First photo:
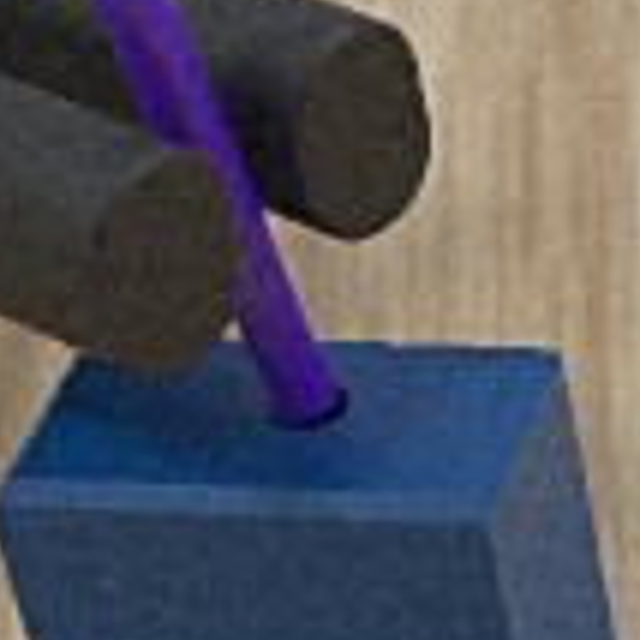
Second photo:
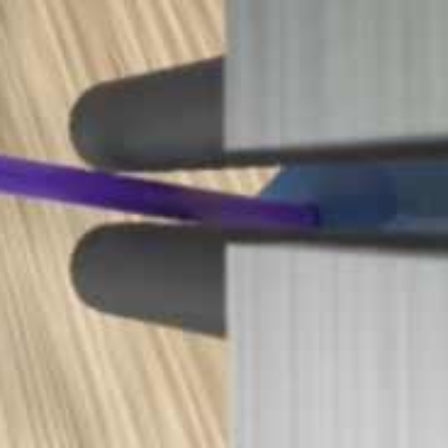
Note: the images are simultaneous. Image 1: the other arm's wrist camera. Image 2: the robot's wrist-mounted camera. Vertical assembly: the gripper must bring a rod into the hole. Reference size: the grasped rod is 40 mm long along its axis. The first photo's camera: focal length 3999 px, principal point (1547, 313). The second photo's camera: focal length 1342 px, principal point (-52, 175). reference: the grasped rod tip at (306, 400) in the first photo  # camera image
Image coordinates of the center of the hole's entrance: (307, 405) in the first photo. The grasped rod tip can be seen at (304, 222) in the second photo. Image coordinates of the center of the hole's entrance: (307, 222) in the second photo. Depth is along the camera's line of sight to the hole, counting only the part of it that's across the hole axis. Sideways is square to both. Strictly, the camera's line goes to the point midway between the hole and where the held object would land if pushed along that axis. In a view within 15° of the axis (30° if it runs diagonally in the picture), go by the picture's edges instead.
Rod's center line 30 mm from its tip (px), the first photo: (158, 58)
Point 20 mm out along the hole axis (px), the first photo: (248, 159)
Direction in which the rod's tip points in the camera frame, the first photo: [0.09, 0.72, 0.69]
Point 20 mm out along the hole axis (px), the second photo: (153, 224)
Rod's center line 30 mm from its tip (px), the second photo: (72, 185)
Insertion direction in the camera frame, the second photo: [0.96, 0.00, 0.26]
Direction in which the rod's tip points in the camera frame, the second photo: [0.95, 0.15, 0.27]
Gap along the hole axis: 0 mm
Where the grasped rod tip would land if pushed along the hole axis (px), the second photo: (307, 222)
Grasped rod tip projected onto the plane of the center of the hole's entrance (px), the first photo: (307, 405)

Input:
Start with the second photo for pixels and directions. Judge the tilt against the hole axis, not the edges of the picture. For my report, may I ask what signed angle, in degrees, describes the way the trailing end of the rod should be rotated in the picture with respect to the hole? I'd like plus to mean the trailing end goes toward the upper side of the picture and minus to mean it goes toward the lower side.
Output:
-8.7°

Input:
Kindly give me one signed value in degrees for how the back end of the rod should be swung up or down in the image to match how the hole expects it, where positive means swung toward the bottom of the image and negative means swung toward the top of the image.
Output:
+8.7°

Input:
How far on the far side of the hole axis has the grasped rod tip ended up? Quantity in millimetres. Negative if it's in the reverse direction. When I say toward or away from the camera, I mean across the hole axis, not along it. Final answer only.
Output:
0

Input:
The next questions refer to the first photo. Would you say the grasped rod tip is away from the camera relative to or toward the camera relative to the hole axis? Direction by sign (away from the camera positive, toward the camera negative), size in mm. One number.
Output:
0
